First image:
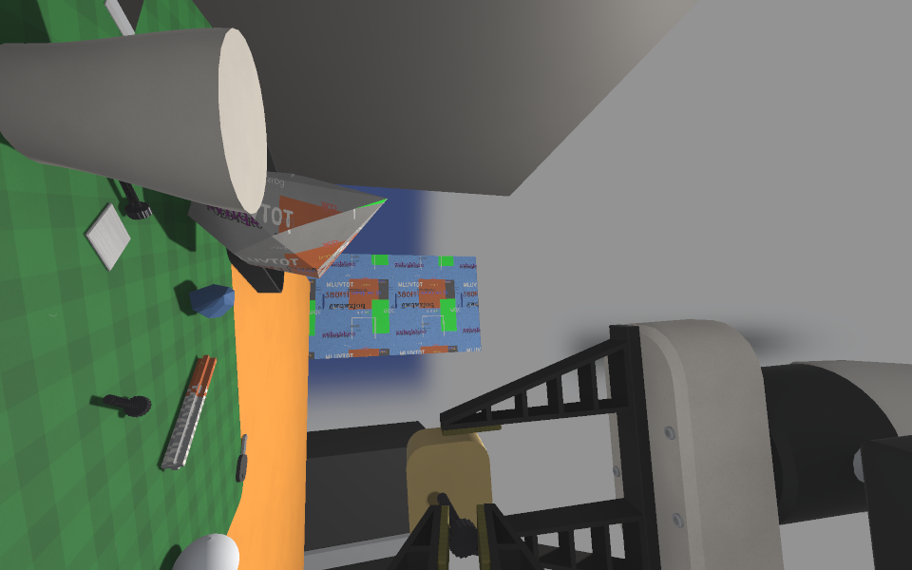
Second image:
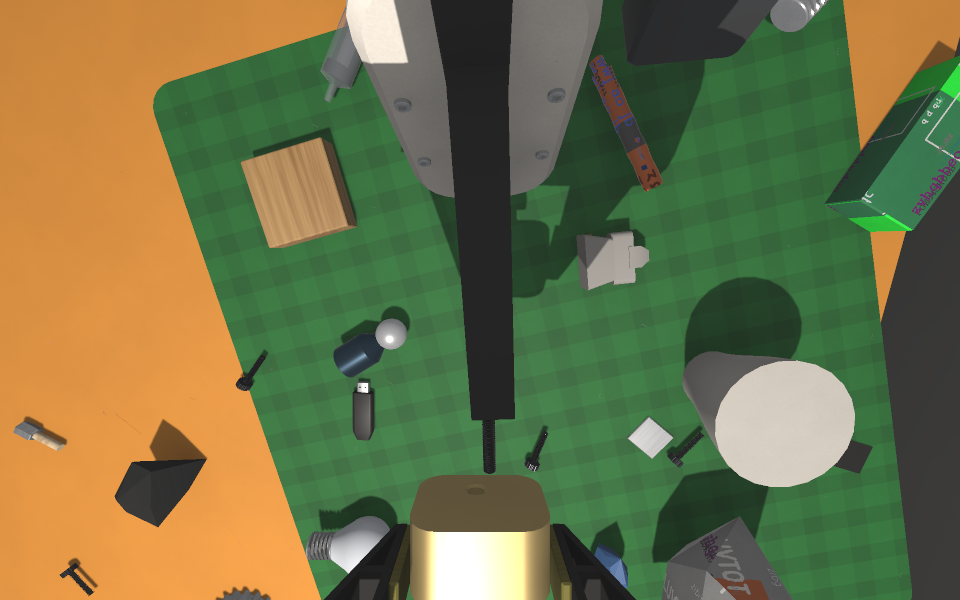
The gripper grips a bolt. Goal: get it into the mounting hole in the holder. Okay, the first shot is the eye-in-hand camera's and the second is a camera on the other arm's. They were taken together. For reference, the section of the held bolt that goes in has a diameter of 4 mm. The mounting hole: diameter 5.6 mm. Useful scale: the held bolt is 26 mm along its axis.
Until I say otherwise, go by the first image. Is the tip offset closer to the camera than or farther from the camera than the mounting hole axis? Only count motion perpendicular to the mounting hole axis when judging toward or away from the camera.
Closer
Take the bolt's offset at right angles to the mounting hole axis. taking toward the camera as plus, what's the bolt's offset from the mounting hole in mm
+4.0 mm
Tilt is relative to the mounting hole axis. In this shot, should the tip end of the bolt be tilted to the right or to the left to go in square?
It should be tilted to the right.
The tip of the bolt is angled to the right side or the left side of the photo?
It is angled to the left side.
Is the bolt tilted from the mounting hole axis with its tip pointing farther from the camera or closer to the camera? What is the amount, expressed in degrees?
Closer, 2°
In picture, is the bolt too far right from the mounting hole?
Yes
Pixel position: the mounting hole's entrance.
[434, 500]
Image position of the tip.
[441, 497]
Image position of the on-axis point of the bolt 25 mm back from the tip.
[463, 539]
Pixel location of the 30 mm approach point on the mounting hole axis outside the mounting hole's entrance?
[441, 551]
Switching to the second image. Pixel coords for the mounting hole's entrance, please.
[476, 489]
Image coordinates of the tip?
[489, 470]
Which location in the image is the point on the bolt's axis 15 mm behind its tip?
[488, 426]
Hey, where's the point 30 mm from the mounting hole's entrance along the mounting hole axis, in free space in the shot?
[476, 395]
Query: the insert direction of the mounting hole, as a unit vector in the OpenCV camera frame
[0.00, 1.00, 0.00]
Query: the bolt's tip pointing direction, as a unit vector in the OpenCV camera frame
[0.02, 0.98, 0.18]
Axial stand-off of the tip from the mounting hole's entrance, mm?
7.1 mm
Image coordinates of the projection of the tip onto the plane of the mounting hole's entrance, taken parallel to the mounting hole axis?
[489, 493]
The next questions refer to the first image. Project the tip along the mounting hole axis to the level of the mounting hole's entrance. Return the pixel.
[440, 488]
